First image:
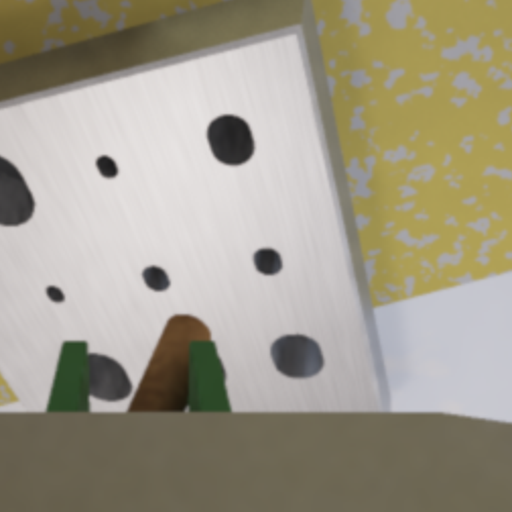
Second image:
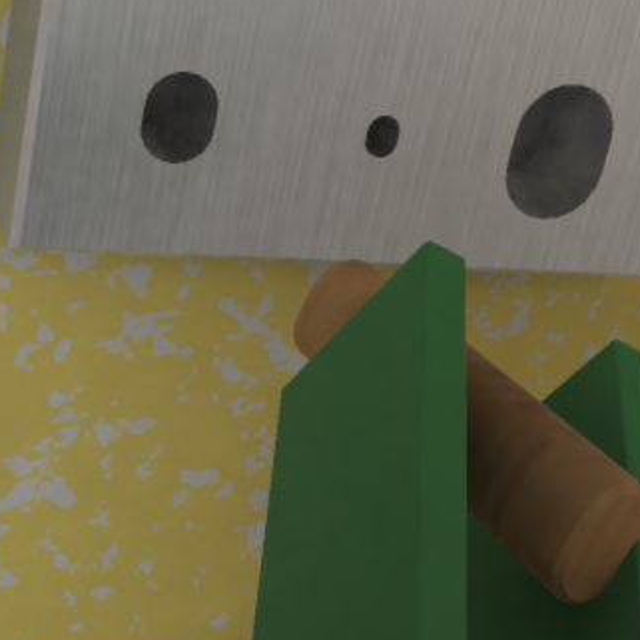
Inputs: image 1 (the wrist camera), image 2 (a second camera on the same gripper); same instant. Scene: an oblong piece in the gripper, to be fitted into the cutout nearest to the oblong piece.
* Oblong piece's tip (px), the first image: (189, 333)
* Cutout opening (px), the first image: (230, 140)
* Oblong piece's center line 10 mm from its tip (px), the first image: (169, 382)
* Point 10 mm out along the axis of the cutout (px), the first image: (224, 172)
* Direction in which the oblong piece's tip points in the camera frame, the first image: [0.34, -0.78, 0.52]
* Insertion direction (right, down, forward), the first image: [0.18, -0.78, 0.60]
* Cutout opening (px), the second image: (179, 118)
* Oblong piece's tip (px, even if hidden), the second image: (334, 306)
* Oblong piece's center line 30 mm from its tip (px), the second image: (537, 485)
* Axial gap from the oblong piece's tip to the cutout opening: 50.8 mm
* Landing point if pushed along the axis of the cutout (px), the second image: (186, 114)
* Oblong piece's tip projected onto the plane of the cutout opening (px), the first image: (227, 143)
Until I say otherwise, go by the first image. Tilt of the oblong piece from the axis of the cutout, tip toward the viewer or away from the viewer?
Toward
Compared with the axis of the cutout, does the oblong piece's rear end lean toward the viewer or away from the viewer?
Away
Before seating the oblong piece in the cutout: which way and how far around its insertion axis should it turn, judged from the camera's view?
counterclockwise 20°
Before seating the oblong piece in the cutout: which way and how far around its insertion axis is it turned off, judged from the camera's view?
clockwise 20°
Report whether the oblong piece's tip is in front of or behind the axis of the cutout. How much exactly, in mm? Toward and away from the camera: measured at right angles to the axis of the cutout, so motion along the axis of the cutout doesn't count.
Behind, 0.8 mm
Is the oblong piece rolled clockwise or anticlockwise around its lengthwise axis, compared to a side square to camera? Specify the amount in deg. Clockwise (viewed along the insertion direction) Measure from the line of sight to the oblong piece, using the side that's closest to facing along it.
Anticlockwise, 13°
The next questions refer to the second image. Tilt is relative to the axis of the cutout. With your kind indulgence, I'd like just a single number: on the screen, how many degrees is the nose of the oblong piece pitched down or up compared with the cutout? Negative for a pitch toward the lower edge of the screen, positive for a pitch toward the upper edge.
+2°
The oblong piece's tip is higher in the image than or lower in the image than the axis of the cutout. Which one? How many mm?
Higher, 0.3 mm
